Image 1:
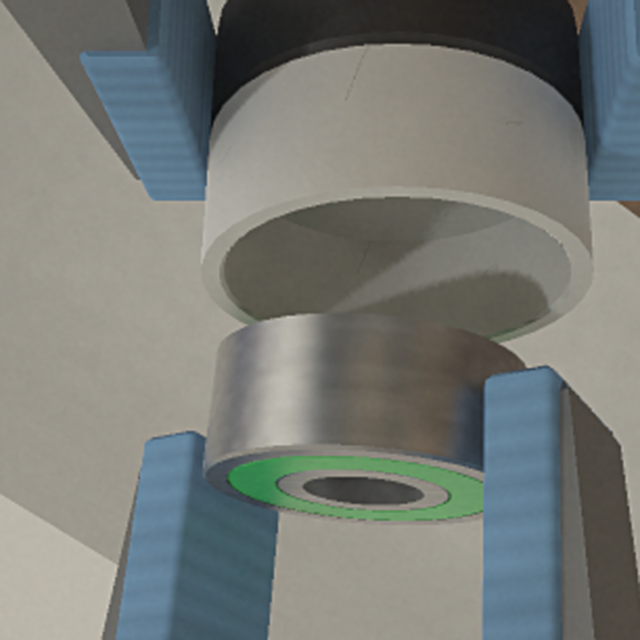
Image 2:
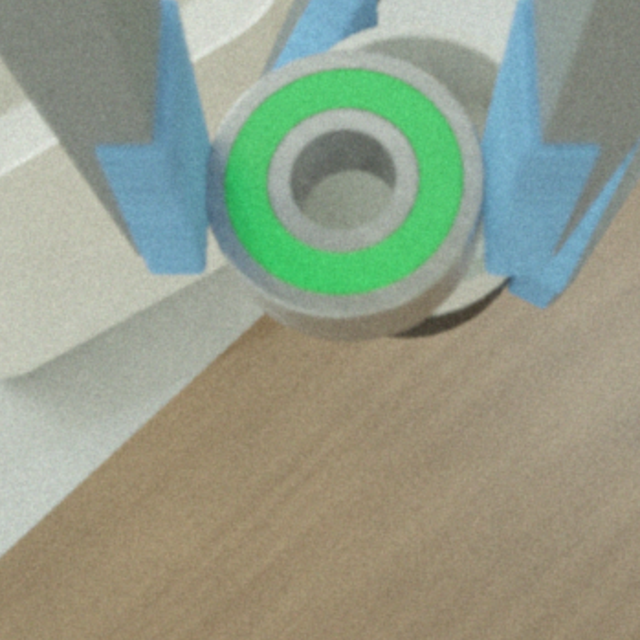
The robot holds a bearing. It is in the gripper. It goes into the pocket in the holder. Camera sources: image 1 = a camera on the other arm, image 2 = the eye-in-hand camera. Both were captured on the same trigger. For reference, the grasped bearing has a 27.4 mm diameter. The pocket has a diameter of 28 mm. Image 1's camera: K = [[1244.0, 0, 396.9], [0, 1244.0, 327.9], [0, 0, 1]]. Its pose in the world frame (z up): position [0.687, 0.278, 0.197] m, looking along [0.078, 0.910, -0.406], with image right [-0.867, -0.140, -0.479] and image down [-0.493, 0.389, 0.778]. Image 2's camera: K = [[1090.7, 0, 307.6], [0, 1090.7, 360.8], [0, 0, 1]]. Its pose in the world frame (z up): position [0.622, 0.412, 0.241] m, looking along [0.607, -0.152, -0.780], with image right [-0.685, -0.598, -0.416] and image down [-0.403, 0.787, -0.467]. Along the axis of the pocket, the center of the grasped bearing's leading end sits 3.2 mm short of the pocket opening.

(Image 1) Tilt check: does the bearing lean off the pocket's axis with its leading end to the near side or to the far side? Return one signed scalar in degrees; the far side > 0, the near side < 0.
-2.6
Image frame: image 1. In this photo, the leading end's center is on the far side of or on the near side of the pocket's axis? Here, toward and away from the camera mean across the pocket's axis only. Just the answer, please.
Far side
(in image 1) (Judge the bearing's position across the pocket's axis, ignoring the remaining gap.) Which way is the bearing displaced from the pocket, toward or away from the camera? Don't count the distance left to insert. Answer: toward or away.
away
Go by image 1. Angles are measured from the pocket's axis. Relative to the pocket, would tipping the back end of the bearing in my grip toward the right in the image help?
Yes
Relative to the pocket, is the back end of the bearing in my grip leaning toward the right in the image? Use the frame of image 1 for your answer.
No
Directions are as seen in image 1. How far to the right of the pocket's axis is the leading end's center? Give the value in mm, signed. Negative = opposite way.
-2
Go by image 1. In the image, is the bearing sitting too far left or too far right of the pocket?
Left
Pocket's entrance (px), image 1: (397, 283)
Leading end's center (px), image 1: (372, 370)
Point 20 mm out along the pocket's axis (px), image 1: (397, 525)
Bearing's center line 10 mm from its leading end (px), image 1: (364, 480)
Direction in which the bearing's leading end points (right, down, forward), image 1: [0.07, -0.93, 0.35]
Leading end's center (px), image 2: (351, 216)
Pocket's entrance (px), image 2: (415, 151)
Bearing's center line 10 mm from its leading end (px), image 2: (343, 182)
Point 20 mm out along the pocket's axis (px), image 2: (429, 65)
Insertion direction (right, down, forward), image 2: [0.03, 0.21, 0.98]
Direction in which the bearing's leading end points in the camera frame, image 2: [0.11, 0.21, 0.97]
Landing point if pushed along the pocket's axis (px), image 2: (350, 227)
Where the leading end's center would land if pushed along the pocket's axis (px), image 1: (373, 336)
